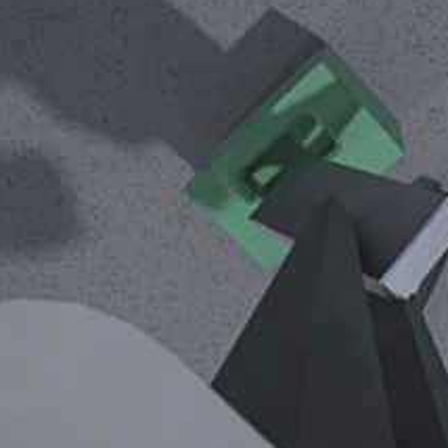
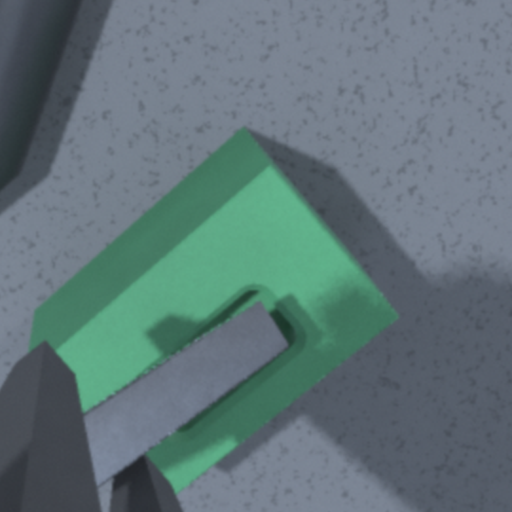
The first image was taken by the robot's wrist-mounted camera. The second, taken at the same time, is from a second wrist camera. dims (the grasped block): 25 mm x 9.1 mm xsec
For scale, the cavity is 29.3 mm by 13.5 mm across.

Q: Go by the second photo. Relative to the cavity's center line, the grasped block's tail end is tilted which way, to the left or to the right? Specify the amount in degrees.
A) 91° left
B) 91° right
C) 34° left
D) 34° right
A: C

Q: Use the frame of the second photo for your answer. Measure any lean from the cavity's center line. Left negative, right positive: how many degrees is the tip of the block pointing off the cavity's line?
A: 34°

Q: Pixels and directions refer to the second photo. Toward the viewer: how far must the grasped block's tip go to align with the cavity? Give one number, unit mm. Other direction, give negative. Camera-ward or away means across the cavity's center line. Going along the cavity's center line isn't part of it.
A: -6.1

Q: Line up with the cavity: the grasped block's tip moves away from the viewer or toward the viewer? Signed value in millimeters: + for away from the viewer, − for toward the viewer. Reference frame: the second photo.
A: 6.1

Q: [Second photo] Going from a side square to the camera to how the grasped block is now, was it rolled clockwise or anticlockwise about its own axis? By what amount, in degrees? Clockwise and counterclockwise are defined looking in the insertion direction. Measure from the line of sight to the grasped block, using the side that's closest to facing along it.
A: Clockwise, 3°

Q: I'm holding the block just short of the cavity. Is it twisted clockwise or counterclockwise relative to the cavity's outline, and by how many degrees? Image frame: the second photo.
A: Clockwise, 3 degrees.
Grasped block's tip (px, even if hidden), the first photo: (285, 194)
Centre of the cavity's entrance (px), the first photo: (287, 162)
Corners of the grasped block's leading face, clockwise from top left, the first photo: (304, 154), (320, 173), (267, 234), (249, 216)
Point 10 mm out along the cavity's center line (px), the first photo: (284, 171)
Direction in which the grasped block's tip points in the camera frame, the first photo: [-0.57, -0.25, 0.78]
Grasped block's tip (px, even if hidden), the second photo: (223, 354)
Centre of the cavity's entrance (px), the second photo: (216, 365)
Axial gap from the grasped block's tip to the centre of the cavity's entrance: 11.7 mm
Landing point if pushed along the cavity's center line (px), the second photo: (216, 332)
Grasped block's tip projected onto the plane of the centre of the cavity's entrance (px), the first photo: (289, 182)

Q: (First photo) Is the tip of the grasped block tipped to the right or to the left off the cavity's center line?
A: Left

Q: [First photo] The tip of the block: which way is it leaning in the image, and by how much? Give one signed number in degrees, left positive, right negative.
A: 31°

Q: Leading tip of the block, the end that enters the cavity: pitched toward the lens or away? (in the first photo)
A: Away

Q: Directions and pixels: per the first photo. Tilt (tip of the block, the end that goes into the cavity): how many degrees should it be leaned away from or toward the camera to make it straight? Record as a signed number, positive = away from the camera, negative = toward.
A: -17°
